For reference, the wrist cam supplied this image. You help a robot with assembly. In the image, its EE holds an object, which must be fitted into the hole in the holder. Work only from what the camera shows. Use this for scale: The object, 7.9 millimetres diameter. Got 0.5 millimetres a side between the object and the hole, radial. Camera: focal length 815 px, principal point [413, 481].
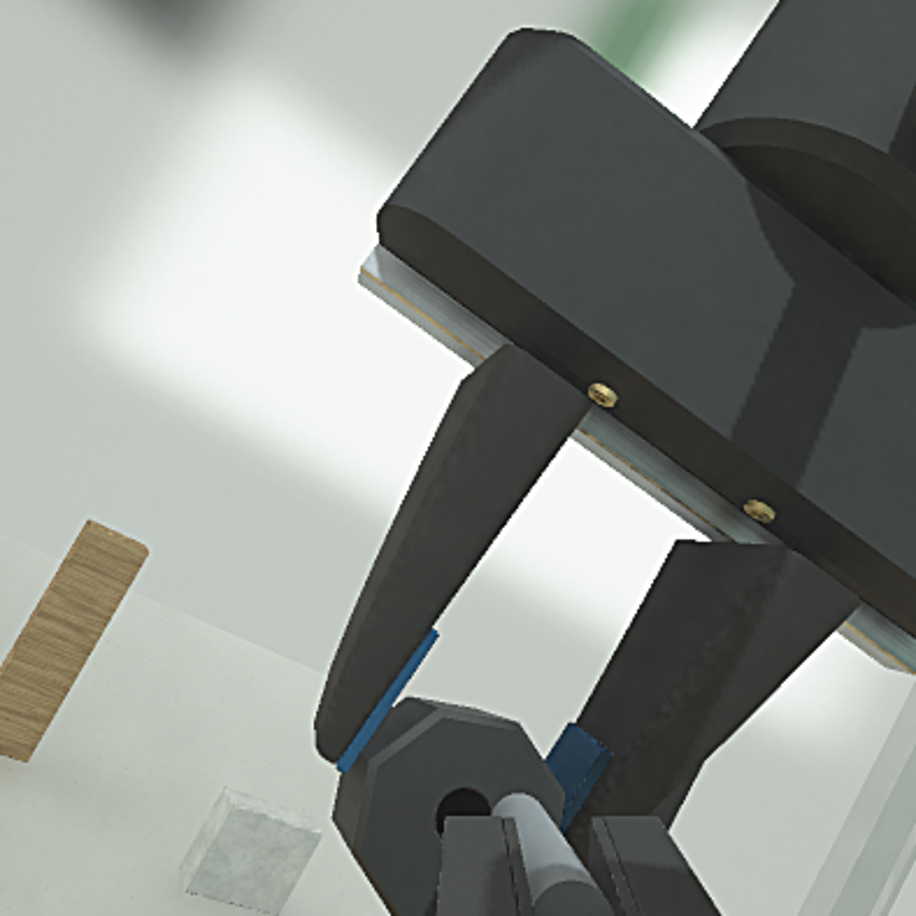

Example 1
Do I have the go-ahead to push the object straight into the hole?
No. Tilt the object's back end 13.0 deg right, pivoting on its leading end. Move the object 4 mm left and 2 mm down in the image. Then slide it straight in.
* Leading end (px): [518, 823]
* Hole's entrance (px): [464, 819]
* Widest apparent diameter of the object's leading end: 61 px
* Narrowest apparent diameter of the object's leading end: 57 px
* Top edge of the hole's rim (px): [464, 788]
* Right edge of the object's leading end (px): [547, 823]
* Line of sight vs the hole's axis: 20.5 deg
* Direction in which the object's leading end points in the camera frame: [0.00, 0.17, 0.99]
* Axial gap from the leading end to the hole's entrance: 12 mm
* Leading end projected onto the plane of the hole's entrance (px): [491, 805]
